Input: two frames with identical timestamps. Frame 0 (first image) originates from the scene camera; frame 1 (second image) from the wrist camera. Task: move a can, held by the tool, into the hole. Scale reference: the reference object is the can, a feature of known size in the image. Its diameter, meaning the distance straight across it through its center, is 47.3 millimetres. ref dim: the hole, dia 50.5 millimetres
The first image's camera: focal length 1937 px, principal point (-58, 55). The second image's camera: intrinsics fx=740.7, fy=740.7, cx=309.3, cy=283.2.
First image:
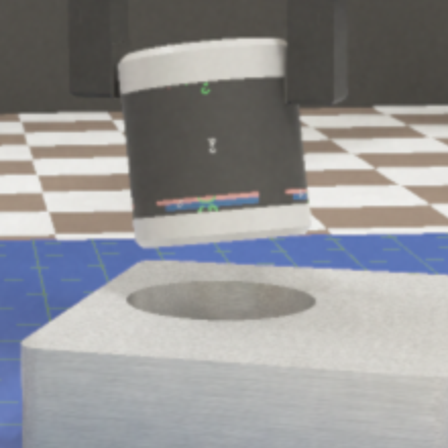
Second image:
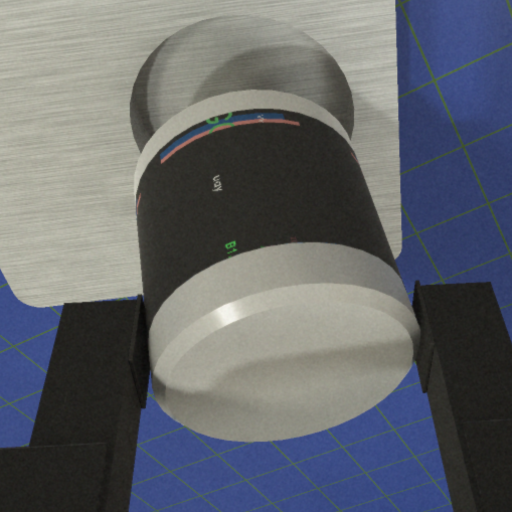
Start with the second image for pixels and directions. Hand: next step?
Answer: Swing the can's tail end 9° left and 7° towards the camera, pivoting on its leading end. Shift the can 3.6 mm towards the camera. Then guide it straight in.
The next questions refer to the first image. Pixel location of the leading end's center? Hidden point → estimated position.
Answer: (223, 240)
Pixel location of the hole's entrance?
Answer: (220, 299)
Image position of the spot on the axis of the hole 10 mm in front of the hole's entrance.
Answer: (220, 262)
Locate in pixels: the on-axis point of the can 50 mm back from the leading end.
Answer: (204, 56)
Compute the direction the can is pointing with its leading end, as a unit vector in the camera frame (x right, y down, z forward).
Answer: [0.09, 0.99, -0.10]
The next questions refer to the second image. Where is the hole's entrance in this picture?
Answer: (243, 123)
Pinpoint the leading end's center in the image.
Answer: (245, 175)
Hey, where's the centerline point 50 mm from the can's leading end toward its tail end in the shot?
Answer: (290, 370)
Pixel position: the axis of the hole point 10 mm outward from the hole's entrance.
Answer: (243, 147)
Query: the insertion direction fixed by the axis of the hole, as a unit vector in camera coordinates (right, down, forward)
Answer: [-0.06, -0.69, 0.72]
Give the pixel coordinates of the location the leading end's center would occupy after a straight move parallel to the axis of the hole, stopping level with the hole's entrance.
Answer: (245, 136)
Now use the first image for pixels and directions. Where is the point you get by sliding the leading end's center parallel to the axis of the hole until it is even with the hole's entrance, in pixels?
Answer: (224, 297)
